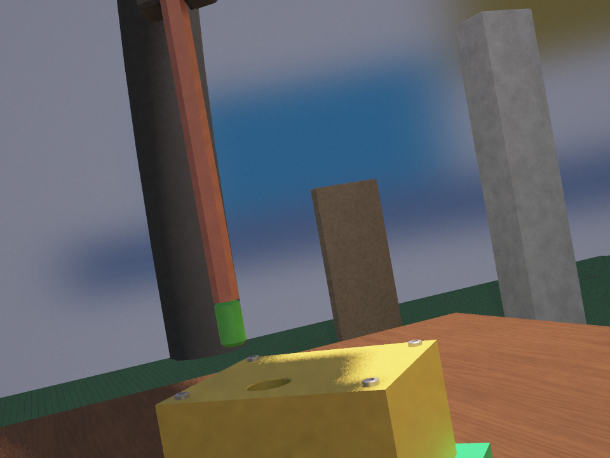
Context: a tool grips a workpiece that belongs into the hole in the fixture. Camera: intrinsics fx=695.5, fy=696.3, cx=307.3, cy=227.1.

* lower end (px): (234, 345)
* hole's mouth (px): (268, 384)
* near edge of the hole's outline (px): (269, 388)
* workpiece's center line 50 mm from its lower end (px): (203, 170)
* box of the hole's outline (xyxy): [246, 377, 290, 390]
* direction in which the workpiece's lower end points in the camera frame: [0.17, 0.98, 0.00]
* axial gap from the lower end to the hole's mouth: 12.4 mm
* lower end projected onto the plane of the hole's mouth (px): (242, 388)
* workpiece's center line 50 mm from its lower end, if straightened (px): (203, 170)
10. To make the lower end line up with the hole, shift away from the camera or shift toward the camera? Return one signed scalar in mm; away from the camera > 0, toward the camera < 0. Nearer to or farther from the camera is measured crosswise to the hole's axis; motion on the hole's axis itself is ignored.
-1.3
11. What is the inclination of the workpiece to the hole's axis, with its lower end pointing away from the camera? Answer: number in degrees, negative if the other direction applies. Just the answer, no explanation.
0
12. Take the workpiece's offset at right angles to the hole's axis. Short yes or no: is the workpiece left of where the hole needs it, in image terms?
Yes
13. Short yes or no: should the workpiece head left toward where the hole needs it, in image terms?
No
